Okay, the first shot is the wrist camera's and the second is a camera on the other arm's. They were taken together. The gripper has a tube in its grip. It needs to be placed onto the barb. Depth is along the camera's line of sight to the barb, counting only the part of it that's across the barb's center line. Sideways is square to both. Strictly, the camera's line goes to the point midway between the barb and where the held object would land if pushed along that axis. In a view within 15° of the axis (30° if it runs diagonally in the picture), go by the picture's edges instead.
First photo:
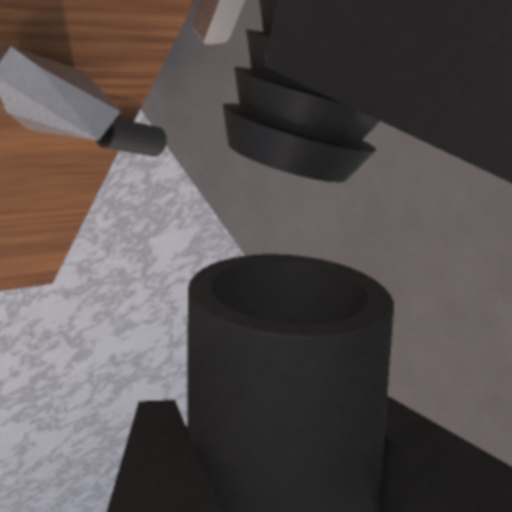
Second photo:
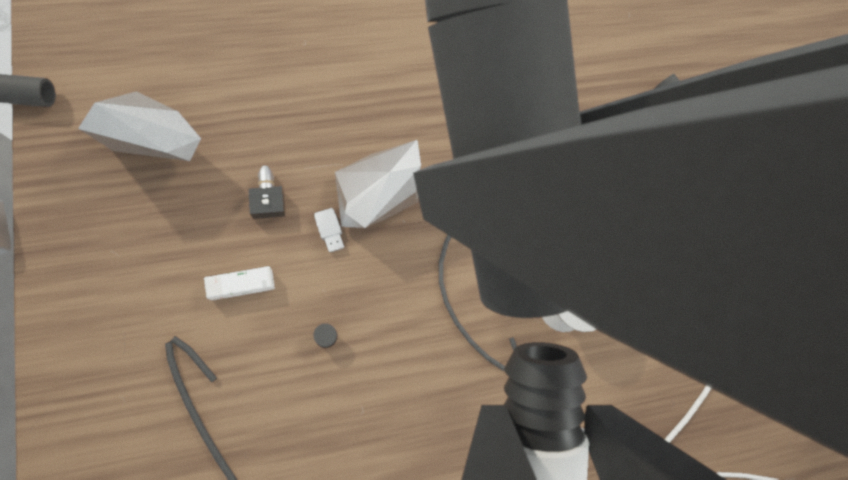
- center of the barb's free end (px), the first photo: (286, 161)
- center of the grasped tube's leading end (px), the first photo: (287, 290)
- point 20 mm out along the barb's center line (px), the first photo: (232, 324)
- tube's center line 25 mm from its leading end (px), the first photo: (280, 481)
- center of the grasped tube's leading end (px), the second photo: (537, 289)
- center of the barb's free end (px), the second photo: (545, 353)
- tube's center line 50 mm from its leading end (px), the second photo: (495, 13)
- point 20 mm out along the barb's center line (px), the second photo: (549, 257)
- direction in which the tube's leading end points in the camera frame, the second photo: [0.21, 0.92, 0.33]
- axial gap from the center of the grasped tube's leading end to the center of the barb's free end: 1.42 cm
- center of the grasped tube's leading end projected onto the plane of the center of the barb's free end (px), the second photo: (534, 359)
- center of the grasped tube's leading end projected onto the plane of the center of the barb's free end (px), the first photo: (327, 172)
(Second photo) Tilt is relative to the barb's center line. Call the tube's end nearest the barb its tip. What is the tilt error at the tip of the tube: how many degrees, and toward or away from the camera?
13° away from the camera
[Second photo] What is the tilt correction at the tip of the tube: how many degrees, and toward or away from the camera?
13° toward the camera
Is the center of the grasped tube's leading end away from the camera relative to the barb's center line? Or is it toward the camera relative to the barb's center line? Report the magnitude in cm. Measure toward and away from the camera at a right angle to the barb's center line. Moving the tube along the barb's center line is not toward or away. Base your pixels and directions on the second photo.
toward, 0.41 cm
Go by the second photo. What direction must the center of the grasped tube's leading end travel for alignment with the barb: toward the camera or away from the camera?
away
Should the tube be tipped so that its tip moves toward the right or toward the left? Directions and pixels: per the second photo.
Its tip should move toward the left.
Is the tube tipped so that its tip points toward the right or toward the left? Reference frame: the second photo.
Its tip points toward the right.
